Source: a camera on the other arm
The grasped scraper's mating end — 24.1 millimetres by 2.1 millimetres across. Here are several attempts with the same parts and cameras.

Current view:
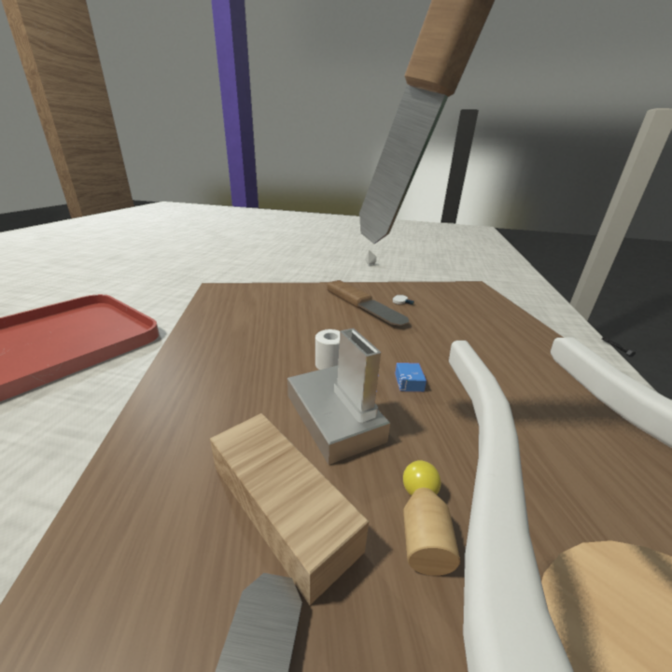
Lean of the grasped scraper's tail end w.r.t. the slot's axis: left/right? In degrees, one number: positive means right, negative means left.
17
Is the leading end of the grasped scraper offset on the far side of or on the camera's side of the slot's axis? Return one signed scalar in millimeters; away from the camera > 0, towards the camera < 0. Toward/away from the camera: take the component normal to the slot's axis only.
0.0
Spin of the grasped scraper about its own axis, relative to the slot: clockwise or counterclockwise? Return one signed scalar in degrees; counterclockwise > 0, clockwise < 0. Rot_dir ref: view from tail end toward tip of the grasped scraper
4
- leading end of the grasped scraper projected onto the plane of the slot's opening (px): x=359, y=341
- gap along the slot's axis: 59.5 mm

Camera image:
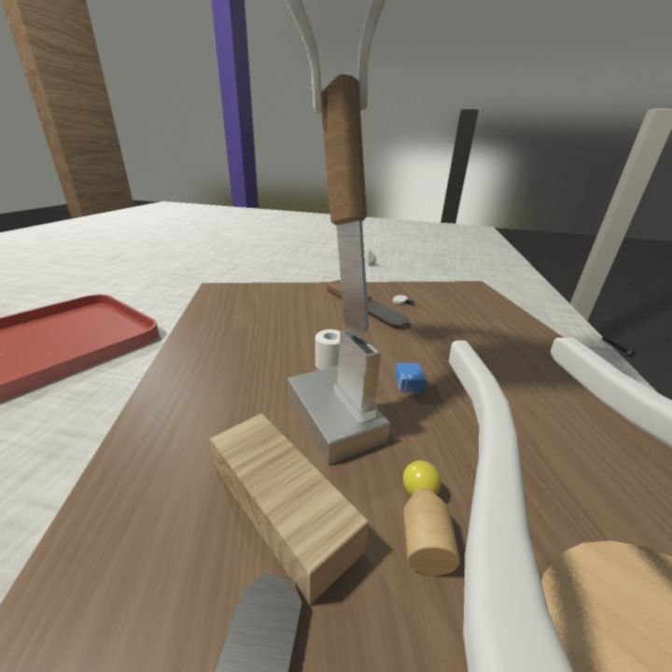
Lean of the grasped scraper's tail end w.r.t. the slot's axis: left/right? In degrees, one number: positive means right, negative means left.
-8
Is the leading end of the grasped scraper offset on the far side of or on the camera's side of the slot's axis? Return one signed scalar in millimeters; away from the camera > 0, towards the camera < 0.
2.6
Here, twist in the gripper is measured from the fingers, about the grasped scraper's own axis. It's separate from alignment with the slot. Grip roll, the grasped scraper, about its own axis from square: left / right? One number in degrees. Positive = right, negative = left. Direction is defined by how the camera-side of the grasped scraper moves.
29
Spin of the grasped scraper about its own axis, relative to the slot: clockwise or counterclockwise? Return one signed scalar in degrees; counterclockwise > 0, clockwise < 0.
3
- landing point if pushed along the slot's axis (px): x=356, y=338
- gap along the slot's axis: 1.8 mm

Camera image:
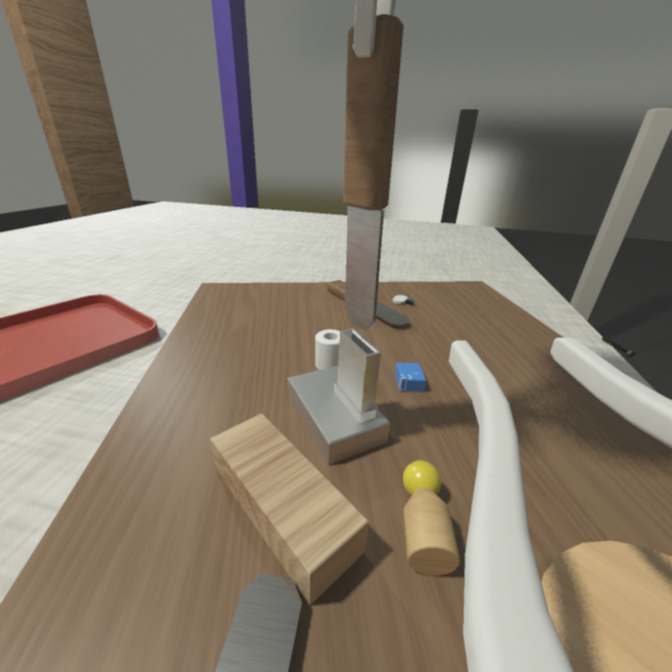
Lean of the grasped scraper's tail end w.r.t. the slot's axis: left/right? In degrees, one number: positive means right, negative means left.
-1
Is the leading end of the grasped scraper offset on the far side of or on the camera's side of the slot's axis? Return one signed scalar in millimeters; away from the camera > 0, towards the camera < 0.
-2.4
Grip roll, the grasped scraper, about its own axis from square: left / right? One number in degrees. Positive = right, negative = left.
-32
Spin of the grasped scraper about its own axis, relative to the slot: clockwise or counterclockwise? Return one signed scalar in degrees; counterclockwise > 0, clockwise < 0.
10
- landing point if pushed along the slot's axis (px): x=357, y=343
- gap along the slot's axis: 10.9 mm

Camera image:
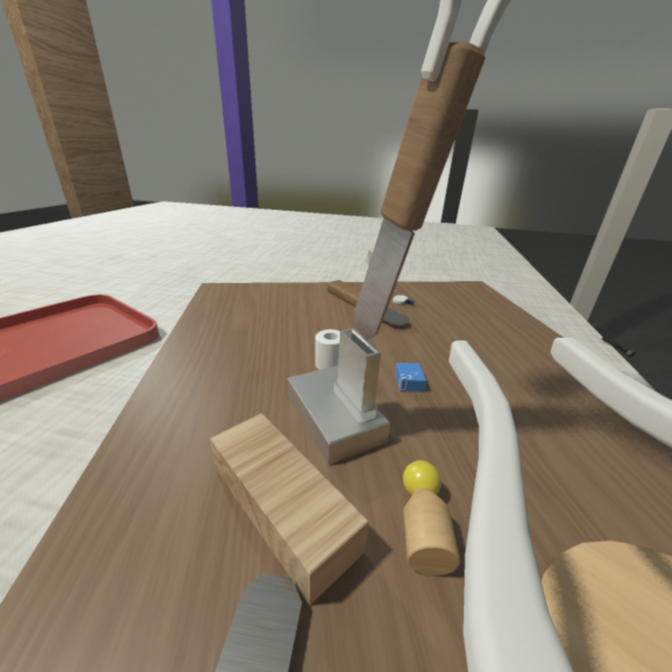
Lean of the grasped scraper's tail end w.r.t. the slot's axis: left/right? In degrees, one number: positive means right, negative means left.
12
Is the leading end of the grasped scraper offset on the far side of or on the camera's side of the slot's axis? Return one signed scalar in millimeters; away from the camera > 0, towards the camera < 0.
-2.1
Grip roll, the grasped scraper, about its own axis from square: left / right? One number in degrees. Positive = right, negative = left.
0
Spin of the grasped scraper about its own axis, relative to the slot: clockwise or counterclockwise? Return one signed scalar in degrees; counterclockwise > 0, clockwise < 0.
-1
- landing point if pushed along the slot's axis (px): x=360, y=343
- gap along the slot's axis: 6.2 mm

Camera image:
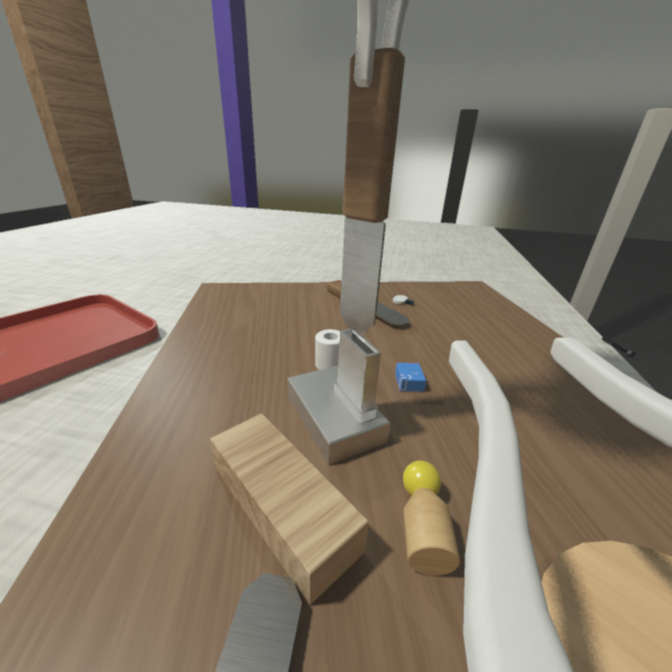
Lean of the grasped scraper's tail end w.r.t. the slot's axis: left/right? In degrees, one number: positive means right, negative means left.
0
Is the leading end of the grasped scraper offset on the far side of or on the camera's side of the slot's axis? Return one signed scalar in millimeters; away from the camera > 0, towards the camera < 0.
5.8
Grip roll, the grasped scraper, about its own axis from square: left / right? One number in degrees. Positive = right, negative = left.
0
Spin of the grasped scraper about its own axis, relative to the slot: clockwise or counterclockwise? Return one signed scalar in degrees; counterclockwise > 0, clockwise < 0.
24
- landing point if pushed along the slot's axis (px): x=355, y=336
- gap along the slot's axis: 3.9 mm

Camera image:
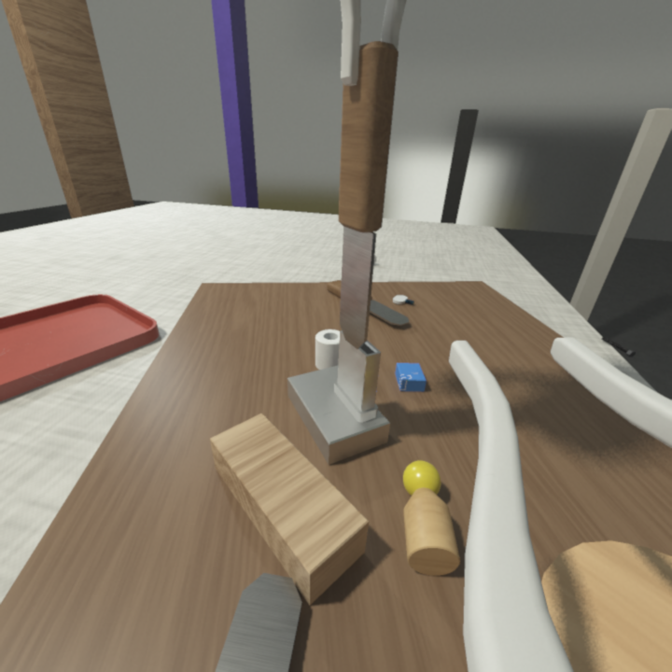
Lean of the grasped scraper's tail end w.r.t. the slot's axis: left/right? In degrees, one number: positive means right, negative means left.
0
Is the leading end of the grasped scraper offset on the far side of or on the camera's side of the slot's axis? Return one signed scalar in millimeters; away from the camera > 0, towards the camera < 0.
-8.2
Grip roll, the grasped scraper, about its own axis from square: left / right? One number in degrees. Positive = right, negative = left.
0
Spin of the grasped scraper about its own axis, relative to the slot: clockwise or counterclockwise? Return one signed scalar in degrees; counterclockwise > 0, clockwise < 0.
5
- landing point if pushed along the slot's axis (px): x=351, y=347
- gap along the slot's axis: 2.2 mm
